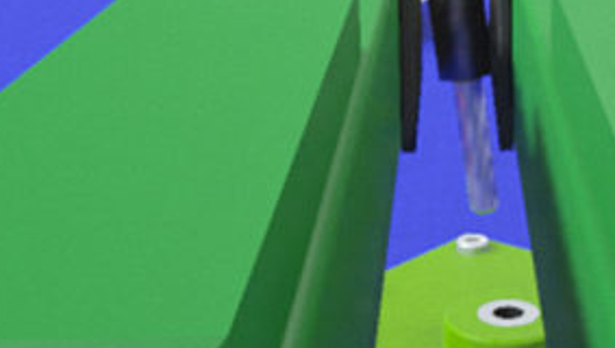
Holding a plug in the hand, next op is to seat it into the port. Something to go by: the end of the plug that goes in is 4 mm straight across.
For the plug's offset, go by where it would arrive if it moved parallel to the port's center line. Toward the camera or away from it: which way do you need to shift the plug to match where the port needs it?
Toward
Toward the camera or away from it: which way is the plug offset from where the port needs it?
Away
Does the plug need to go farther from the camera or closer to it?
Closer to the camera, by 2.5 mm.
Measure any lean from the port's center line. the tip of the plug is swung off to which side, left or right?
right
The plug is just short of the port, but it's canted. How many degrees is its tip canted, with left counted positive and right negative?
-7°
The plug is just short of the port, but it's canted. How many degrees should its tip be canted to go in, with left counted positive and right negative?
+7°
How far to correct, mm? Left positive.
-2.7 mm
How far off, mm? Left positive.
2.7 mm
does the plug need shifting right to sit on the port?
yes
